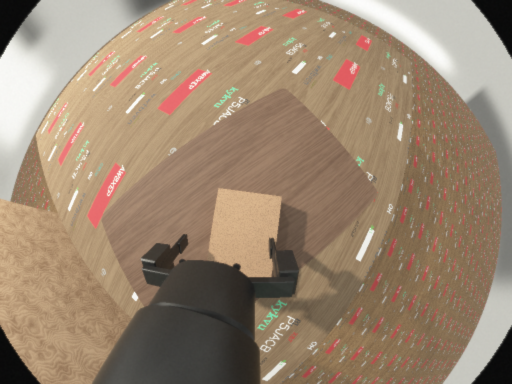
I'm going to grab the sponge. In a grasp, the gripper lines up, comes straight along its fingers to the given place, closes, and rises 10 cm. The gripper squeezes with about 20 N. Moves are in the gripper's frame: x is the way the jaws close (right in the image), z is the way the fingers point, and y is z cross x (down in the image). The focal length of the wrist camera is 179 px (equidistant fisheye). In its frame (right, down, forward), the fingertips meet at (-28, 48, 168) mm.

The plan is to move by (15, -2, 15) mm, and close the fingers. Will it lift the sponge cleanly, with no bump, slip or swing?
Yes.
